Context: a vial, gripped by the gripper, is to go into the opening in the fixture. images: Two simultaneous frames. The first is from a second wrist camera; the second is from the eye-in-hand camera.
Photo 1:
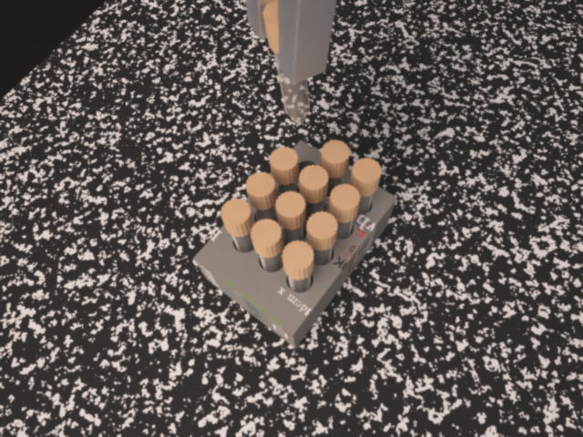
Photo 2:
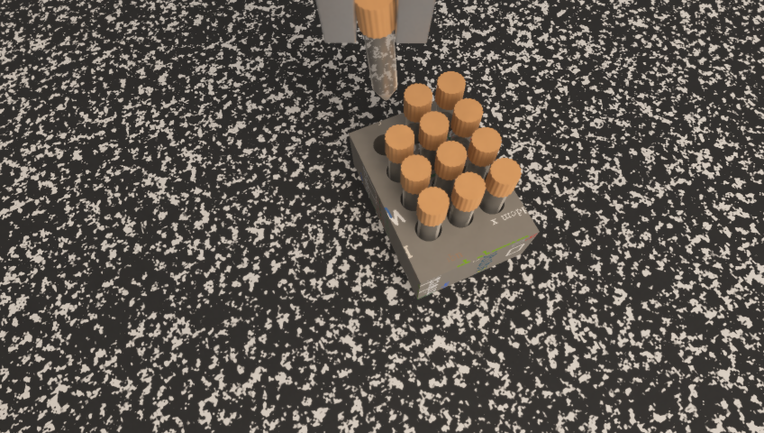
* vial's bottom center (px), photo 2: (386, 97)
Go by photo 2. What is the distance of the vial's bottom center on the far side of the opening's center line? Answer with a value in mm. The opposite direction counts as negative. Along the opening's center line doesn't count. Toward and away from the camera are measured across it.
-3.0
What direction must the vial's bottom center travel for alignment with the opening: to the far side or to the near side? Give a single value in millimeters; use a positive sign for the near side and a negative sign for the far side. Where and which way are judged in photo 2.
-3.0
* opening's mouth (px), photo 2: (385, 144)
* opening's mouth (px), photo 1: (306, 170)
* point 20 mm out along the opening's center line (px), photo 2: (384, 116)
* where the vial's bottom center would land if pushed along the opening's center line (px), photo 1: (301, 175)
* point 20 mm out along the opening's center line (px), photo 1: (306, 143)
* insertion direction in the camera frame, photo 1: [0.04, 0.43, 0.90]
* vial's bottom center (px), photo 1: (299, 122)
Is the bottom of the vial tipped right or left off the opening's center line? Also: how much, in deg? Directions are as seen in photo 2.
3.0 degrees right
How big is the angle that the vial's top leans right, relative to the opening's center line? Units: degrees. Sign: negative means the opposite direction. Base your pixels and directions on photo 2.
-3.0
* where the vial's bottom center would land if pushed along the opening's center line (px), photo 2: (387, 150)
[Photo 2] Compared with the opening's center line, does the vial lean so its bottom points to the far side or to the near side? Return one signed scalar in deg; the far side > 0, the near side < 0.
3.3
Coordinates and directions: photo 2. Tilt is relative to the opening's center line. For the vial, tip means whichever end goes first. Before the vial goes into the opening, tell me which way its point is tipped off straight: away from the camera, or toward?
Away
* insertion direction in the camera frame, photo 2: [0.02, 0.39, 0.92]
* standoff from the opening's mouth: 35.6 mm
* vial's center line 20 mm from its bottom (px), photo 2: (381, 60)
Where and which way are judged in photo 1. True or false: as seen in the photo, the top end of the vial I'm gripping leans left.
True
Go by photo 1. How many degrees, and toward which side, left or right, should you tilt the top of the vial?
4.3 degrees, right
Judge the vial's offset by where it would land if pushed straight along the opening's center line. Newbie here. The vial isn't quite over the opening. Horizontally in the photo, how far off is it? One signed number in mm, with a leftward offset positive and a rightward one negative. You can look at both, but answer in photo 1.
+2.2 mm
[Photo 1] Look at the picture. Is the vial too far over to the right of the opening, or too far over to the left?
left
